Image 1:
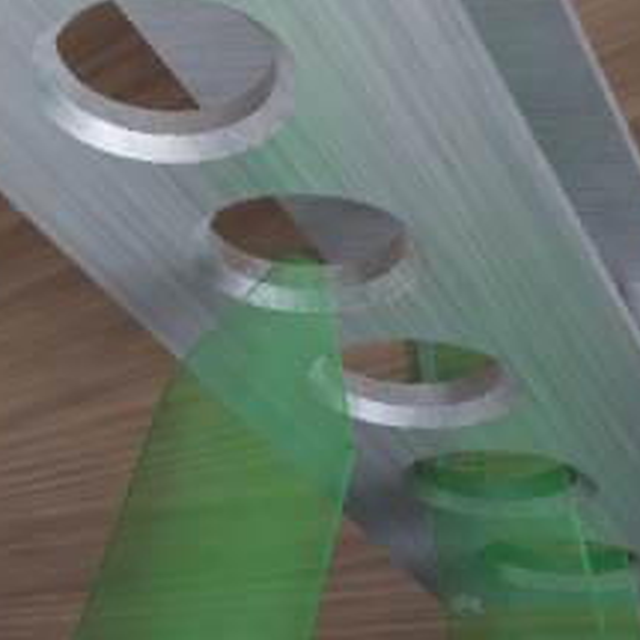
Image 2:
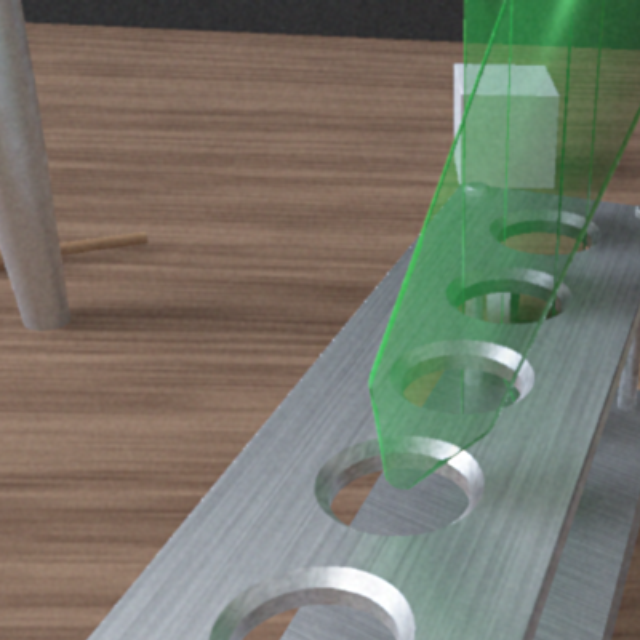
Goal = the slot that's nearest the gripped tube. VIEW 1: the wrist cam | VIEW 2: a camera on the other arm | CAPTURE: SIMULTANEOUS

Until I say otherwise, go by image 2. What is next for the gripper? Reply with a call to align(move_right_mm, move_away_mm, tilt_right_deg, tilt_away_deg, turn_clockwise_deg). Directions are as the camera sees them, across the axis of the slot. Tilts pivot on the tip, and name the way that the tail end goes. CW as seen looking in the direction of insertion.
align(-0.1, 0.1, -17, 10, 0)
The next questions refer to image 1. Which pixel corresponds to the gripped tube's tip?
(304, 265)
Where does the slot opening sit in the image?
(305, 257)
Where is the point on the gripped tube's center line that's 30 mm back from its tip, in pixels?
(220, 537)
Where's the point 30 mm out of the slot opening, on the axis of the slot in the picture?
(327, 550)
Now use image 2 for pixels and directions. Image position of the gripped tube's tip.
(400, 478)
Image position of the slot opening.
(400, 482)
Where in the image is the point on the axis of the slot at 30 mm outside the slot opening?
(394, 311)
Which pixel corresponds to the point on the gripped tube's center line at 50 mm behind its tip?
(510, 212)
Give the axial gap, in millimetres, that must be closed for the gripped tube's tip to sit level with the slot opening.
1 mm
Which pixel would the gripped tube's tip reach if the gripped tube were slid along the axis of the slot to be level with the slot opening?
(400, 483)
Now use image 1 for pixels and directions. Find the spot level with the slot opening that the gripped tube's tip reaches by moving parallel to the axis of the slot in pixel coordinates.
(304, 257)
